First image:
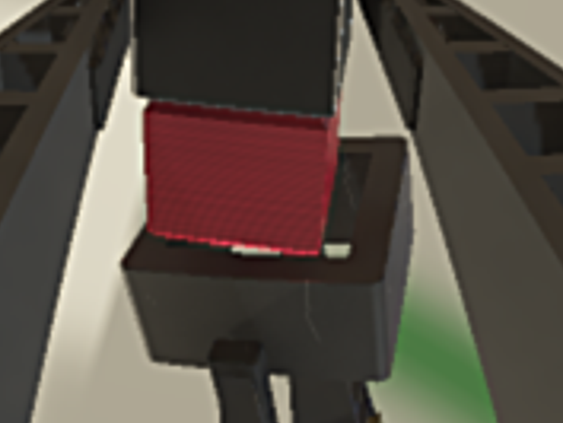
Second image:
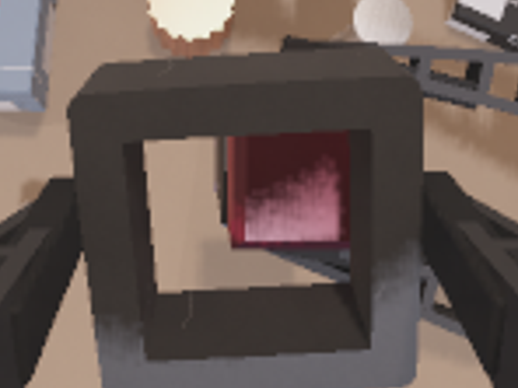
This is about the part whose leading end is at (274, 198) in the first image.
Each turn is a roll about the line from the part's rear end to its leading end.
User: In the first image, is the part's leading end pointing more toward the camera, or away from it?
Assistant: Toward
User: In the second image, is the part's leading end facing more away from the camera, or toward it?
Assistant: Away
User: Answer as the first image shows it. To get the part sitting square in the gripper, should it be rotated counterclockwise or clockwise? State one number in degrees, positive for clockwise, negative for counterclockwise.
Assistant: -2.4
